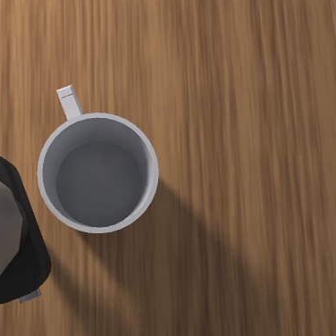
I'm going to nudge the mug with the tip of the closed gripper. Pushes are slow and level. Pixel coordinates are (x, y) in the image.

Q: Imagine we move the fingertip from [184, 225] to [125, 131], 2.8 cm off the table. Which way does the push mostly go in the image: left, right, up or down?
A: up

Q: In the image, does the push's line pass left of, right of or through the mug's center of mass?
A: Right of it

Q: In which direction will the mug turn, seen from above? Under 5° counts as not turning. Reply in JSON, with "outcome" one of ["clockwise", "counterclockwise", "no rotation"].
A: {"outcome": "counterclockwise"}
